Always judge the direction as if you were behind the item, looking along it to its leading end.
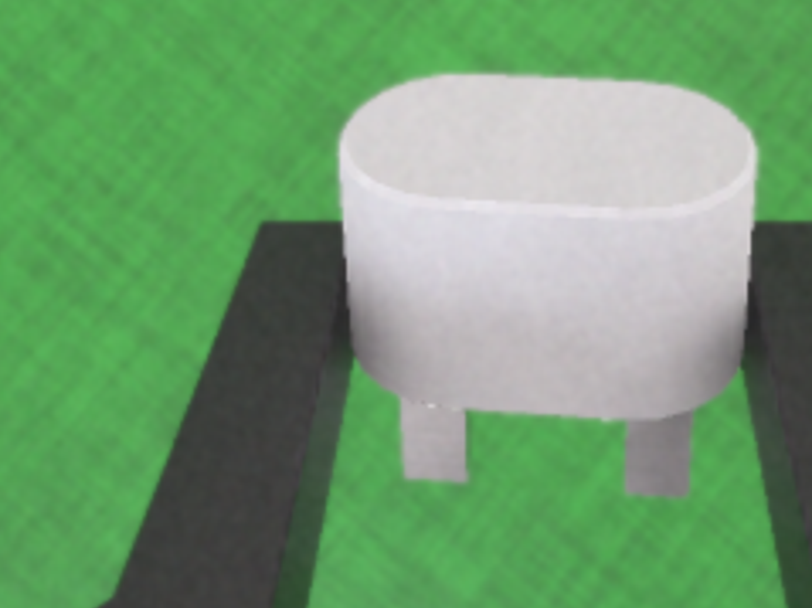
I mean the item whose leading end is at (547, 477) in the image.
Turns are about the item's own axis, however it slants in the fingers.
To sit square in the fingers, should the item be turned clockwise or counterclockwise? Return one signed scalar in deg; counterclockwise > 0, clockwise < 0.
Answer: 6
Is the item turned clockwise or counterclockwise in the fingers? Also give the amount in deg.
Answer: Clockwise, 6°
